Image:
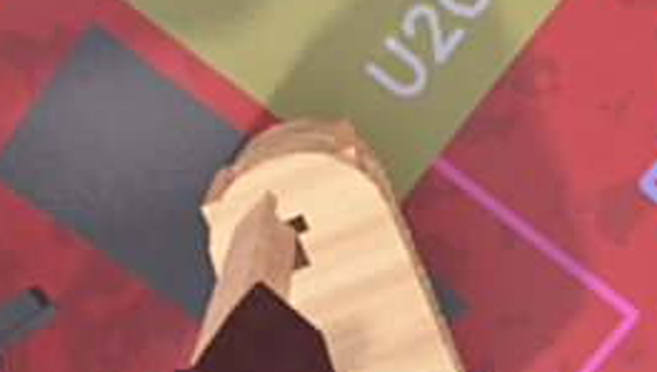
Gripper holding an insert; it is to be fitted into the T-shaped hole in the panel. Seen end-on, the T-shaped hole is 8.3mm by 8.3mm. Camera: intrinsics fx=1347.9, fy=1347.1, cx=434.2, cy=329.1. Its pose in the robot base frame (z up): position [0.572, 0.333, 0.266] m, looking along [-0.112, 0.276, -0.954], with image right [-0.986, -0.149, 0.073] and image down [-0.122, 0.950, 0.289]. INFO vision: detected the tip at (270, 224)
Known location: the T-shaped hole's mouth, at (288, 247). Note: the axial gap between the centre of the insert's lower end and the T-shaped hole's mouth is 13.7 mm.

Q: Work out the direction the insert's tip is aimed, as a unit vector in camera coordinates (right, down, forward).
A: [-0.07, -0.29, 0.95]
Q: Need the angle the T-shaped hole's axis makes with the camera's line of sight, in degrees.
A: 13.4
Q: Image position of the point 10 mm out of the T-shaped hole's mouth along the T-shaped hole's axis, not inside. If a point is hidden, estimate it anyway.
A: (286, 262)
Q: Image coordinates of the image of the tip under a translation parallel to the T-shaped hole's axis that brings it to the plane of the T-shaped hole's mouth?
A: (274, 205)
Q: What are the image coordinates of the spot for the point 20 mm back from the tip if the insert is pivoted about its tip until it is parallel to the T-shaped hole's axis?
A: (263, 256)
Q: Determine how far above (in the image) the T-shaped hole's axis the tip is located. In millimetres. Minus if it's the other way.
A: 6.7
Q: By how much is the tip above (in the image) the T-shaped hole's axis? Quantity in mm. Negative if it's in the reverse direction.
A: 6.7
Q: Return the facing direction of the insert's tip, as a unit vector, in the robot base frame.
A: [0.00, 0.00, -1.00]
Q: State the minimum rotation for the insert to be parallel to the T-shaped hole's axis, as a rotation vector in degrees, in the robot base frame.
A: [0, 0, 0]
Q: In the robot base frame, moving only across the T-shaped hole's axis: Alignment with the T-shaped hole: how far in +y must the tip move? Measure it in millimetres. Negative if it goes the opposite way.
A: 6.3
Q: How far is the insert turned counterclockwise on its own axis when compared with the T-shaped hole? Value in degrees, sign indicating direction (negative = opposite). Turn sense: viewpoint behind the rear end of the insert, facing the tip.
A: 25.6
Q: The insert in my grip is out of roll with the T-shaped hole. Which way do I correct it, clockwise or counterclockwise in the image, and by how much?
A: Clockwise, by 25.6°.
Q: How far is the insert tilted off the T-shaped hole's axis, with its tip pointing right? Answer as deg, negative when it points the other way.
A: 0.0
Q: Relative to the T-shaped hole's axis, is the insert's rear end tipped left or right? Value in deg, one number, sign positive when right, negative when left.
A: 0.0
